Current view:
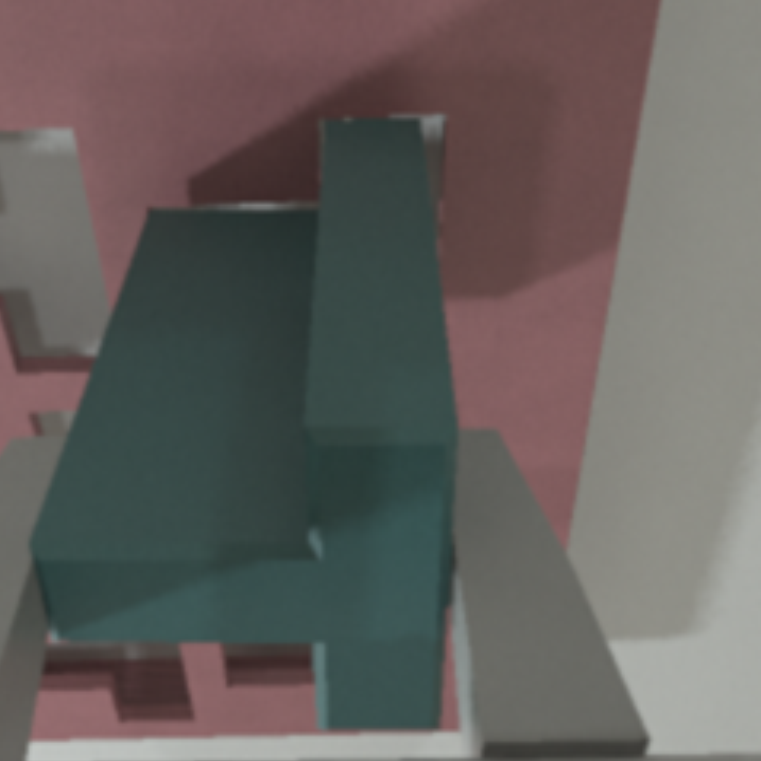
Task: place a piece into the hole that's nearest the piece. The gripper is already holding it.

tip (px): [285, 245]
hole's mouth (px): [297, 253]
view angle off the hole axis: 33.5 degrees
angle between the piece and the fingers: 7.3 degrees
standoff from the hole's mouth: 3.5 mm
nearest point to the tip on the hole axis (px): [297, 266]
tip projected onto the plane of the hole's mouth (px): [285, 233]
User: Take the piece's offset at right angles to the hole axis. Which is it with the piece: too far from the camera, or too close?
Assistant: Too close to the camera, 3.7 mm.
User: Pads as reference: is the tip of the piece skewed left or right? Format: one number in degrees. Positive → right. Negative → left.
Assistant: 1.4
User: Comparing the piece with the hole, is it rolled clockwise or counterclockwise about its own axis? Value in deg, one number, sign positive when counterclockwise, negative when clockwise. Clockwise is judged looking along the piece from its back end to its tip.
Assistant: -0.6
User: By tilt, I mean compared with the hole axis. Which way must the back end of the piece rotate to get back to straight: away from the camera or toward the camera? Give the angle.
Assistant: Away from the camera, 7.0°
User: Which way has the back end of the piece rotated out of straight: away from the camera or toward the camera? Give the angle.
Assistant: Toward the camera, 7.0°
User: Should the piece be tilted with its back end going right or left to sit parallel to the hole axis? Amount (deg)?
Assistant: right, 1.9 degrees
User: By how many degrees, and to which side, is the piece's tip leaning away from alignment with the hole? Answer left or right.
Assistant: 1.9 degrees, right
